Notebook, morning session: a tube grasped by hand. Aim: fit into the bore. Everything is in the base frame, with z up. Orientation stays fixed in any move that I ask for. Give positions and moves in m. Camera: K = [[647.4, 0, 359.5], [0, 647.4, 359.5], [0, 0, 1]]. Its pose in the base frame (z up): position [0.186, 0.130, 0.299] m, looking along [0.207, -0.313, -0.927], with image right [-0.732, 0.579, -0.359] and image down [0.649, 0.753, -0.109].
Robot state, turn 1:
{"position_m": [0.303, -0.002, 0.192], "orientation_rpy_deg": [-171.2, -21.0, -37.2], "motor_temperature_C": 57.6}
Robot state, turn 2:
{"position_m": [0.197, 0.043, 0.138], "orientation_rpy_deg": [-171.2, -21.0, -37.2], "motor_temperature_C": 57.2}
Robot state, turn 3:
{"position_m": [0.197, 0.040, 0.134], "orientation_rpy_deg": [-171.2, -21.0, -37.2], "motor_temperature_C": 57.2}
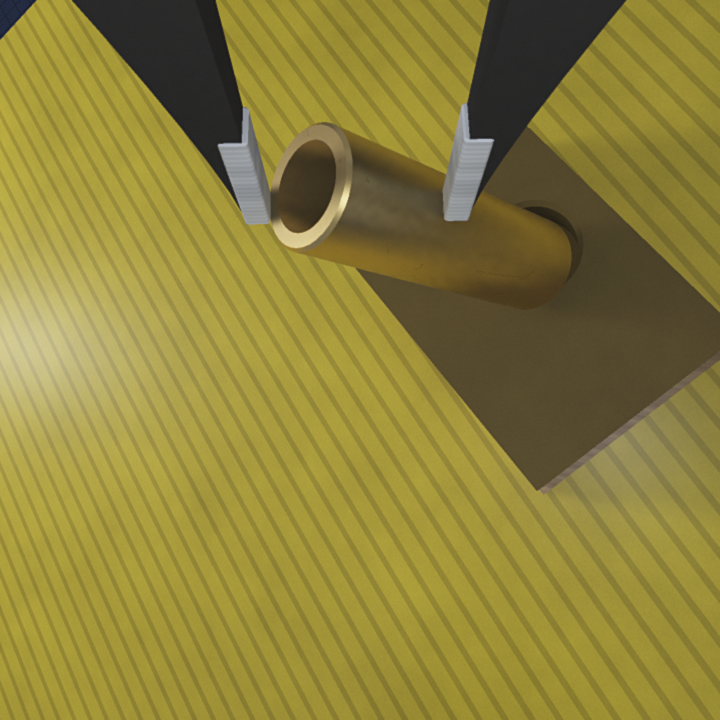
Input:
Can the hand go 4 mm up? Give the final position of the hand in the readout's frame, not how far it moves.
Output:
[0.197, 0.040, 0.138]

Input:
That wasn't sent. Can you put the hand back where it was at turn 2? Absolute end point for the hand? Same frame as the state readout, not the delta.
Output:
[0.197, 0.043, 0.138]
